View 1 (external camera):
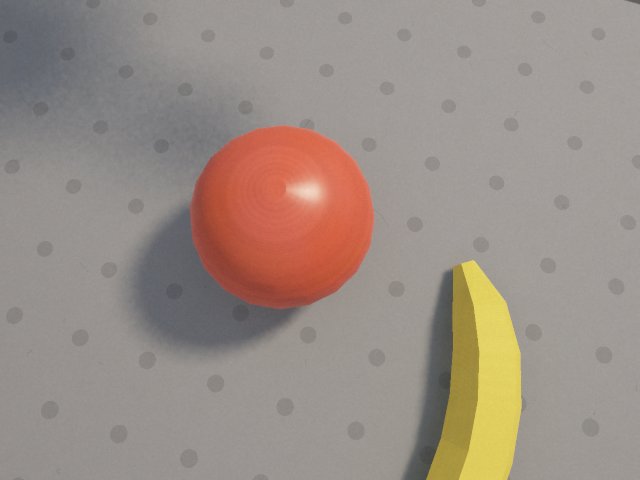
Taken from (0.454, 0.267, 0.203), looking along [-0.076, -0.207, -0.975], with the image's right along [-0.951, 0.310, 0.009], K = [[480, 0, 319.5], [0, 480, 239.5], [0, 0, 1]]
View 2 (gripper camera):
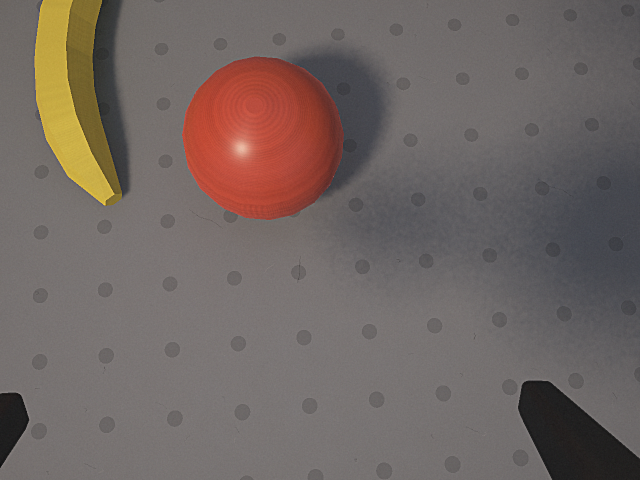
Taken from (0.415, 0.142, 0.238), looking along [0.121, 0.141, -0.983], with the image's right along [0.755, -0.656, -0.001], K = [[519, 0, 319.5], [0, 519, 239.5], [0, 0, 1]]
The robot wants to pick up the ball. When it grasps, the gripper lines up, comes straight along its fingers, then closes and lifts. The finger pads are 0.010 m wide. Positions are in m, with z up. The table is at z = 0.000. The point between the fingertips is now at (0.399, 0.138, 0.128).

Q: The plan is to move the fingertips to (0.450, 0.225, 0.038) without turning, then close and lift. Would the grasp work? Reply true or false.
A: true
